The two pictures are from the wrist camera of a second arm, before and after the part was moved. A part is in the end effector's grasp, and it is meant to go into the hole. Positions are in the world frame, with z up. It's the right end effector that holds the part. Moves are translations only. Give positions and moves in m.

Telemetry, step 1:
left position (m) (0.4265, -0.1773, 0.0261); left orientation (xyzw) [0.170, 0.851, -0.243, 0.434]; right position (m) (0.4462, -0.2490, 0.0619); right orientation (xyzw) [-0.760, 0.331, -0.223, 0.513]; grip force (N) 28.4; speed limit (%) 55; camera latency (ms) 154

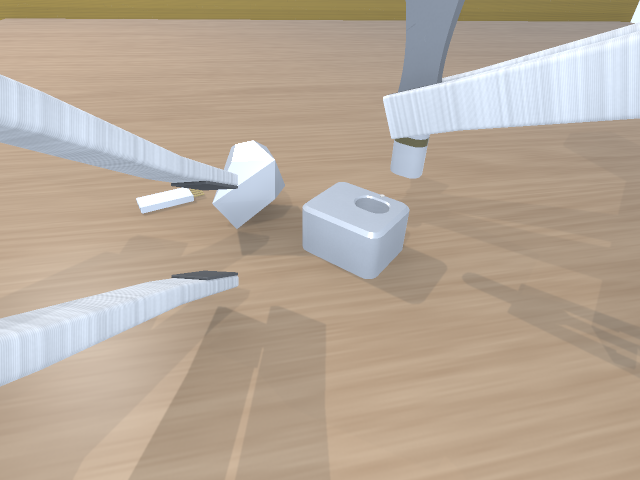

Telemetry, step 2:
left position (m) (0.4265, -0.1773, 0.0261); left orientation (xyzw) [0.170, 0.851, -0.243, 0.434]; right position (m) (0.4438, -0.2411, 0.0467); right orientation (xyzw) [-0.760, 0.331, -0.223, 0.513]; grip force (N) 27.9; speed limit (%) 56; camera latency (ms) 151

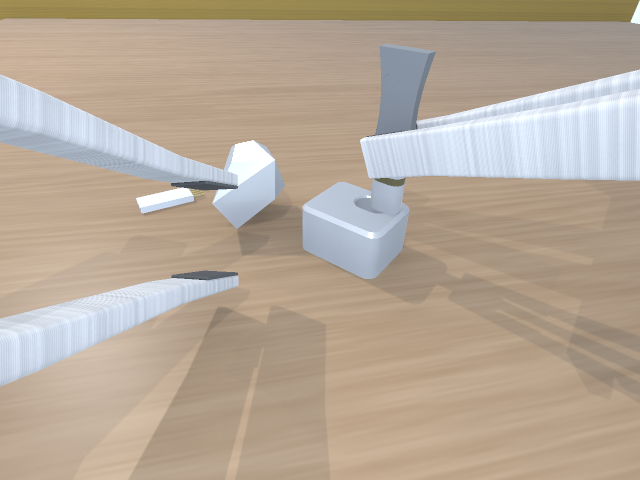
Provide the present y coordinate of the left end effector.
-0.1773
